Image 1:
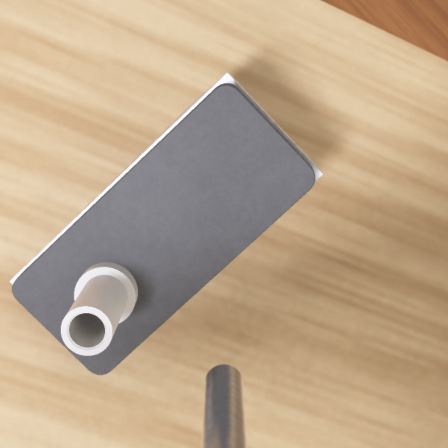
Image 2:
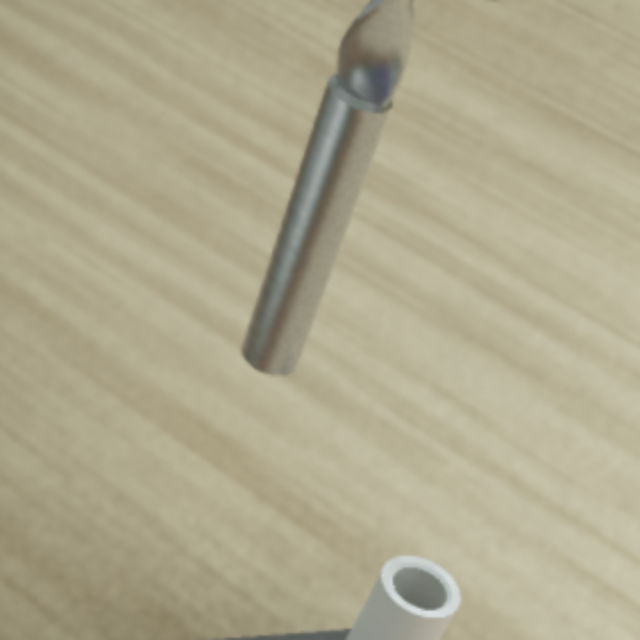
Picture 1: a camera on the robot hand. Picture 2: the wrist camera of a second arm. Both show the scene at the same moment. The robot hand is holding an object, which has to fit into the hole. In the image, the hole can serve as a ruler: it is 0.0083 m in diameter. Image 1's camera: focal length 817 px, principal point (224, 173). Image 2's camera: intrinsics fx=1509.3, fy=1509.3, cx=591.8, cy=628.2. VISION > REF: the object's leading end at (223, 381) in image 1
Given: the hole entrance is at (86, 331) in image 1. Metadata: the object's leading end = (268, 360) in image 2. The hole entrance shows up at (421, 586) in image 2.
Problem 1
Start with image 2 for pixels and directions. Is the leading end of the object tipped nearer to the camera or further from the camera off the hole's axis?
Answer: further
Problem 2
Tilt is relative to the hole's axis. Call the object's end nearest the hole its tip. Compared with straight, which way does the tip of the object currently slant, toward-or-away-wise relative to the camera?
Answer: Away from the camera
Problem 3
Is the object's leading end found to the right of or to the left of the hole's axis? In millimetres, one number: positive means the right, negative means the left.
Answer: -31.5
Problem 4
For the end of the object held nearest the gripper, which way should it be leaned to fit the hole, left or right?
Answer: right
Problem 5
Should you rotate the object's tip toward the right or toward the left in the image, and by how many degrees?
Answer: Toward the left, 2°
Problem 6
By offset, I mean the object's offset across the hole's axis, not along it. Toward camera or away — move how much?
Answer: 5.4 mm toward the camera.
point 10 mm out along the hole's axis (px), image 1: (77, 348)
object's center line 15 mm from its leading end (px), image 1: (223, 412)
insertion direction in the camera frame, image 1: [0.03, -0.18, 0.98]
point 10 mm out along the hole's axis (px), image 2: (448, 537)
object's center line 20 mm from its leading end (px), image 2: (310, 237)
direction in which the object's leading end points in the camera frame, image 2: [-0.40, 0.64, 0.65]
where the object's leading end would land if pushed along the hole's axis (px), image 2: (225, 467)
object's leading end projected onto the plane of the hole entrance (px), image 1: (226, 344)
